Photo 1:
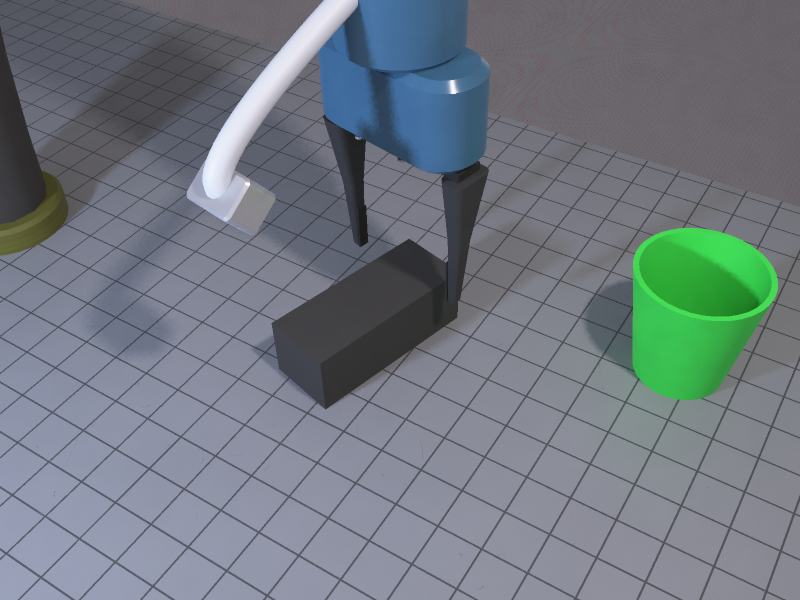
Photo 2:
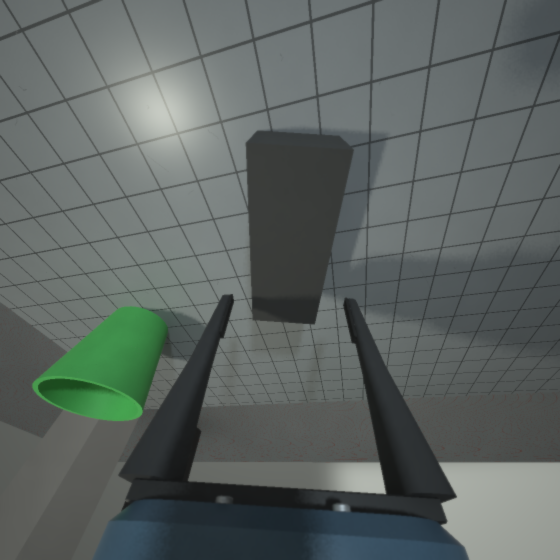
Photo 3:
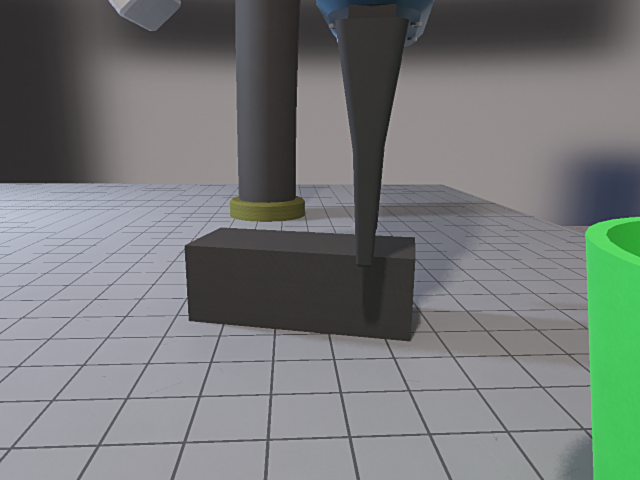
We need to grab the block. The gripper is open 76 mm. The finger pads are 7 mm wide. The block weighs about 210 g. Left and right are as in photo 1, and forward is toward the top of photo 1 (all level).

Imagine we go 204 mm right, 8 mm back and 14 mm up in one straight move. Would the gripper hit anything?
Yes
